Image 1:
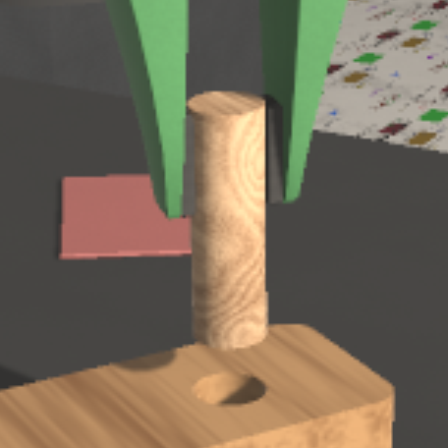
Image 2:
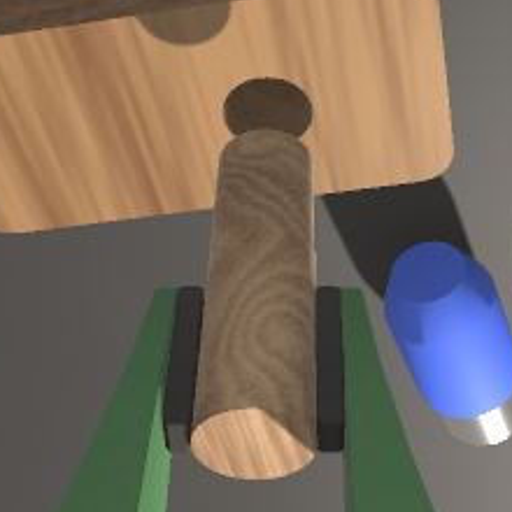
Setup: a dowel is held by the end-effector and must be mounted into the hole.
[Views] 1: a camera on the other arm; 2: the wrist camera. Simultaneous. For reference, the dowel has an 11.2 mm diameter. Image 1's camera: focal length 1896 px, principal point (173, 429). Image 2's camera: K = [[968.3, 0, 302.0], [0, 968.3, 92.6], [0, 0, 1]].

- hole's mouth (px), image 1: (229, 389)
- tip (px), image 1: (229, 333)
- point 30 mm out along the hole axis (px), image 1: (228, 207)
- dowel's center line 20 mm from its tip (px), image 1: (227, 210)
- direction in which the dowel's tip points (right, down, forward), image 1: [0.03, 0.88, 0.47]
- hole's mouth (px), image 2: (267, 113)
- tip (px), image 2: (266, 165)
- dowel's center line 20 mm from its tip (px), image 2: (260, 299)
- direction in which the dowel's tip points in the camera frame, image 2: [0.00, -0.62, 0.79]
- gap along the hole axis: 9.6 mm
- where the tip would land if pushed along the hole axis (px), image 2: (267, 113)
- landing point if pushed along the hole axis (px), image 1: (230, 389)
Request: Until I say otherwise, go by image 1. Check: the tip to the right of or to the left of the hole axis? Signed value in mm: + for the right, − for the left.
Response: 0.1
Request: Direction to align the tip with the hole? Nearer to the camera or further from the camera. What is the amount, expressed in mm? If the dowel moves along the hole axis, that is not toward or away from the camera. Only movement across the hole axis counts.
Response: 0.0 mm
